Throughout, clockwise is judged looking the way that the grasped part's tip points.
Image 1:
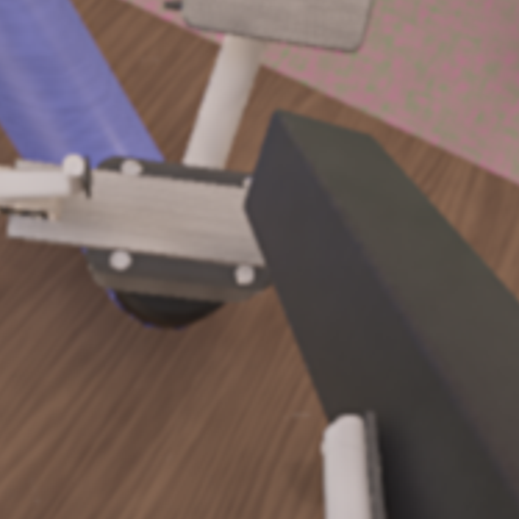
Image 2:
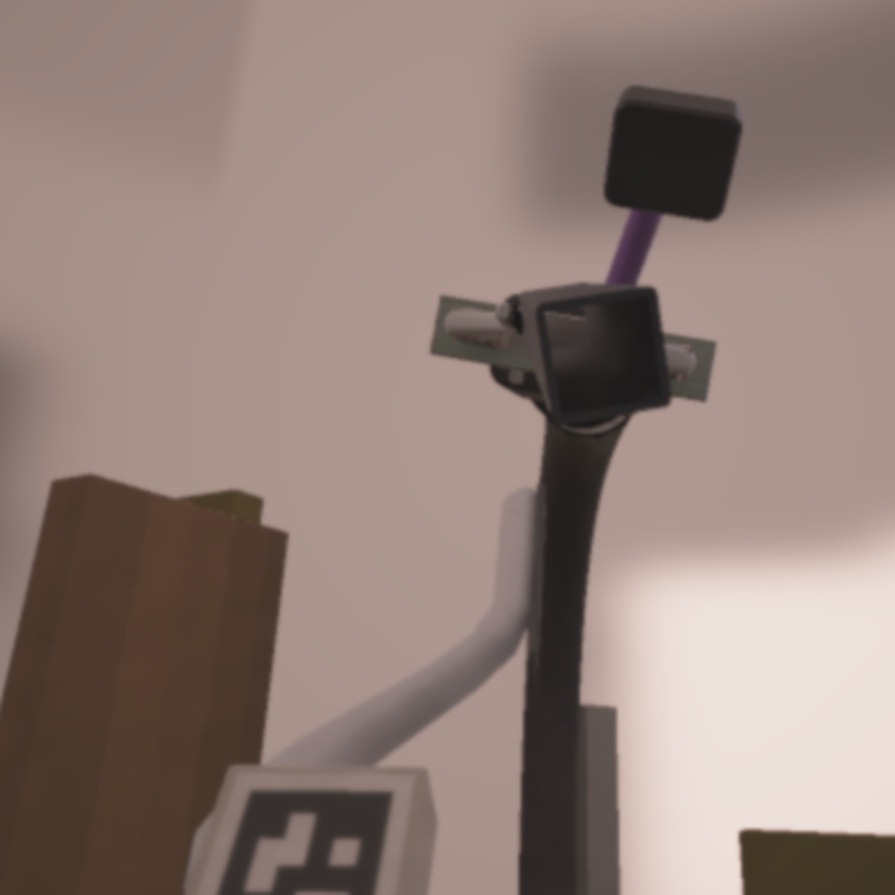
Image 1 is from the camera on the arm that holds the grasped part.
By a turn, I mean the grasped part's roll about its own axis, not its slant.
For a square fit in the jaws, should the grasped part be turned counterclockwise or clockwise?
counterclockwise
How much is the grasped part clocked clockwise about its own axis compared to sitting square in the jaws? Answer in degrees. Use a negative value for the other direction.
18
